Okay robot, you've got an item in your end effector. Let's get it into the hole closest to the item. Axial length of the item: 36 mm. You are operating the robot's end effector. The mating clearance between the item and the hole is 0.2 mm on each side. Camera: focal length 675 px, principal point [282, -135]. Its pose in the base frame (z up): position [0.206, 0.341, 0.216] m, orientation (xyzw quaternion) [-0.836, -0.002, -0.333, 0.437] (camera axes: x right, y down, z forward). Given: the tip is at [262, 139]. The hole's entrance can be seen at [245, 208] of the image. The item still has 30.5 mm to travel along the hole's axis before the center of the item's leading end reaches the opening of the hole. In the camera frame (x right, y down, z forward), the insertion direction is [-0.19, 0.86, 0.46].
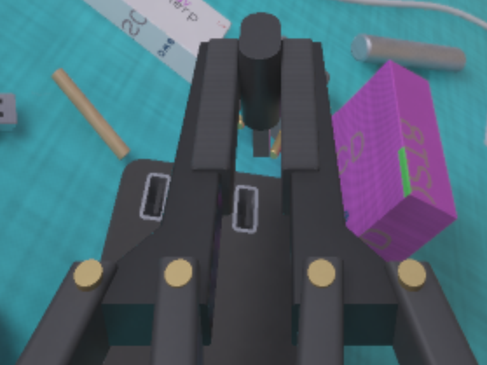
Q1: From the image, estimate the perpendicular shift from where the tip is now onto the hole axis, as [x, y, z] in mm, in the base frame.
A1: [1.0, 0.7, 0.3]
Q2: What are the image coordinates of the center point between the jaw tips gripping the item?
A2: [261, 60]
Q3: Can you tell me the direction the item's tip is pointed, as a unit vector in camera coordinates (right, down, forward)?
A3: [0.00, 0.89, 0.45]
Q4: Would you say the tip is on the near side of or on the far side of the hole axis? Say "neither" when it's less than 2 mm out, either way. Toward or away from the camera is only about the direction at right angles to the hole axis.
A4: neither
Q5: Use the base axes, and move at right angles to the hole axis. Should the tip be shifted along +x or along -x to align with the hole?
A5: +x
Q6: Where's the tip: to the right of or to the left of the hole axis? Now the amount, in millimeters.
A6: left, 0.5 mm
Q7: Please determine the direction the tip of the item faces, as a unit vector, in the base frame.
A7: [0.51, -0.22, -0.83]
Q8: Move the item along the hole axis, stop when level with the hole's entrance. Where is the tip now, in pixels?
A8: [243, 211]
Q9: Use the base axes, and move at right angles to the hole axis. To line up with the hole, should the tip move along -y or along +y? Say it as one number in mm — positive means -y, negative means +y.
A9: -0.7
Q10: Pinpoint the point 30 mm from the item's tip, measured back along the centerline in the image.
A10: [260, 52]
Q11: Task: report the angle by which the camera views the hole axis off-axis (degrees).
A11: 36°
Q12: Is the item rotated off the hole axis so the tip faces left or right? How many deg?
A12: right, 11°
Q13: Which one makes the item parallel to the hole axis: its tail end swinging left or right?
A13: right
